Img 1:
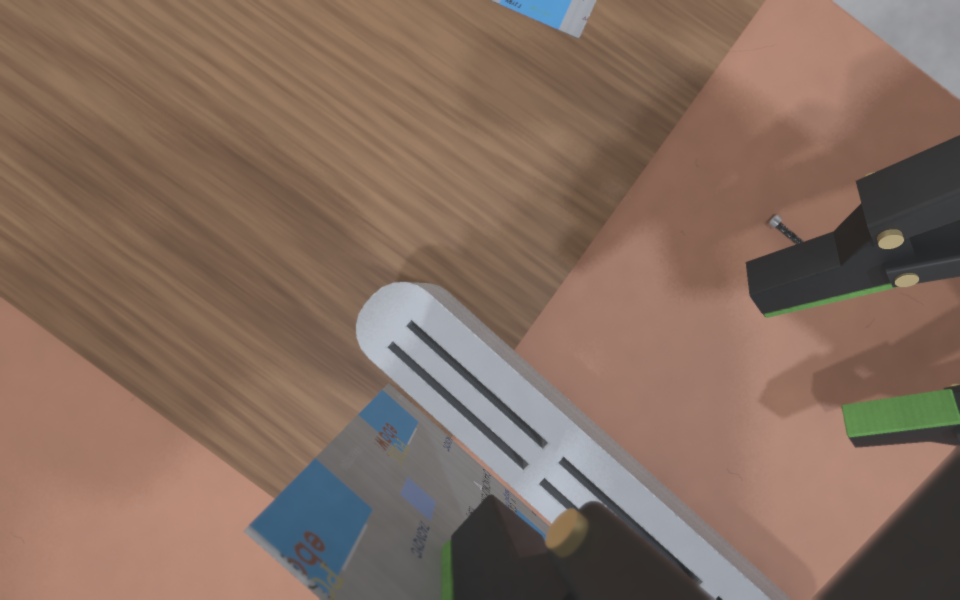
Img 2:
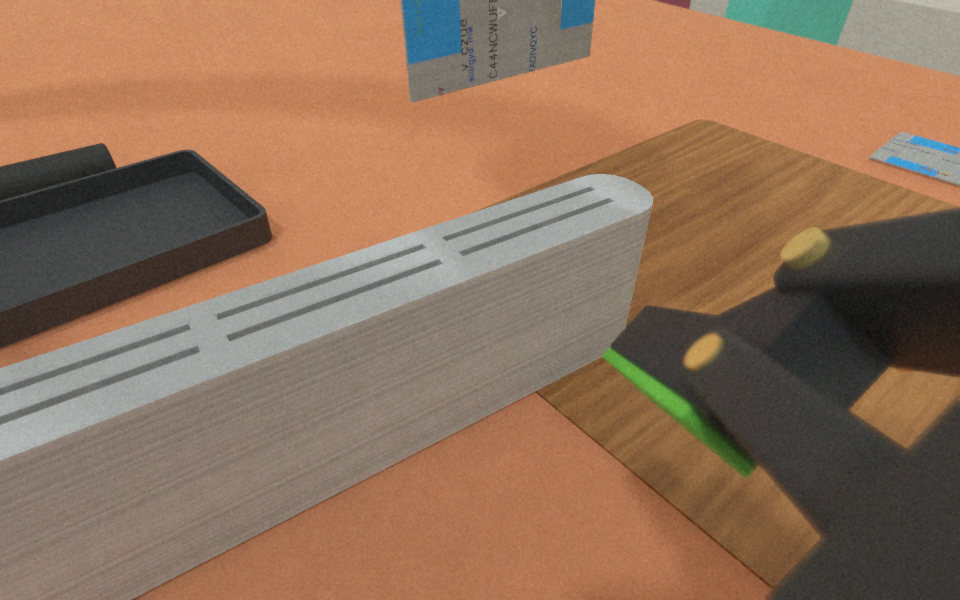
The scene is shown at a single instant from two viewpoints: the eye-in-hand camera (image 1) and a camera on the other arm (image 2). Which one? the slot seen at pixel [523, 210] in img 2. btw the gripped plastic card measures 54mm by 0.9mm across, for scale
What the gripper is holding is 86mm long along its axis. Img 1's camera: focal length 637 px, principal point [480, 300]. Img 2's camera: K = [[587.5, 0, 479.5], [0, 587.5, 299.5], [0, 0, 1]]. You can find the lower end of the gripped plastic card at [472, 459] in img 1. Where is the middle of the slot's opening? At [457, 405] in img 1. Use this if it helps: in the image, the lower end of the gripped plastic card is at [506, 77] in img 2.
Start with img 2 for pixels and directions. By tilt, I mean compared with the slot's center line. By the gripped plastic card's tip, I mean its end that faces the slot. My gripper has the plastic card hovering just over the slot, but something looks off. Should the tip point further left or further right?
Further left.

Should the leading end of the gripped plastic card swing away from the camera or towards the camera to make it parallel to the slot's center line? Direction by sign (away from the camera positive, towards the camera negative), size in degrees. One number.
-1.3

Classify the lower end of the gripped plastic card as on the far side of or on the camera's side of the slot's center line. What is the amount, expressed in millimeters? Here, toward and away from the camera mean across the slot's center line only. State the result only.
camera's side, 6 mm

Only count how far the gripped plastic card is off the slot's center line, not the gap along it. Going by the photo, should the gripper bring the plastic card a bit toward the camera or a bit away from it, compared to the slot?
A bit away from the camera, 6 mm.

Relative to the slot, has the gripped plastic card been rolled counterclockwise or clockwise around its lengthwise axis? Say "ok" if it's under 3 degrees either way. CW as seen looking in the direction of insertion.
ok
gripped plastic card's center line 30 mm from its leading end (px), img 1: [466, 505]
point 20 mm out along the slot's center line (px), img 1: [451, 419]
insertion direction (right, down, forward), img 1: [0.05, -0.02, 1.00]
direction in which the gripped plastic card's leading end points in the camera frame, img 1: [0.03, -0.04, 1.00]
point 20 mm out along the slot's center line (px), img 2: [527, 147]
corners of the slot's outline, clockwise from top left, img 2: [441, 235], [590, 185], [595, 188], [446, 239]
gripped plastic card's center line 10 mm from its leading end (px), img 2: [507, 35]
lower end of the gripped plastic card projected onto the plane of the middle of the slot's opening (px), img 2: [501, 220]
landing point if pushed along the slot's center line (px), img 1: [481, 423]

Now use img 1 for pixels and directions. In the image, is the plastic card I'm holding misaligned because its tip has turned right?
No

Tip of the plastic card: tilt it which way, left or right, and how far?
1.6° to the right

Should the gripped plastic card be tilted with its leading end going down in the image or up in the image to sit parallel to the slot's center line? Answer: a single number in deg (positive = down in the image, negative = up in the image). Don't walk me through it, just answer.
1.3

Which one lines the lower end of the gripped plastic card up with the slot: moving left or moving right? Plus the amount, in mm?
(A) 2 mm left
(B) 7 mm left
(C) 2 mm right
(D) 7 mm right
B
